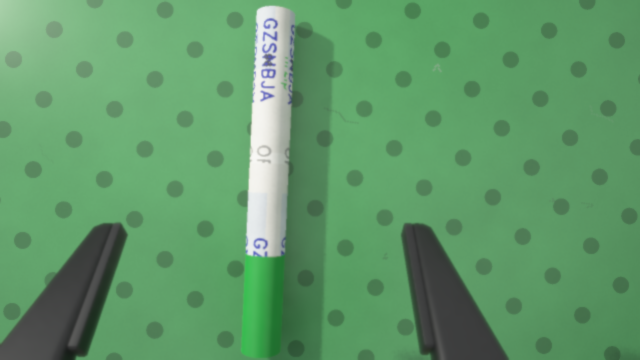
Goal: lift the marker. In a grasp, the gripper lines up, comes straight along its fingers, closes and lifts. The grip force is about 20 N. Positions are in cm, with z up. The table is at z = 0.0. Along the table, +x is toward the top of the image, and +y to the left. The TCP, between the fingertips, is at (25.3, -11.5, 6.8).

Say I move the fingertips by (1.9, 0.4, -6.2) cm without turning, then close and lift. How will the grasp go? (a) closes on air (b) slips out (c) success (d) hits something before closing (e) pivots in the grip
c
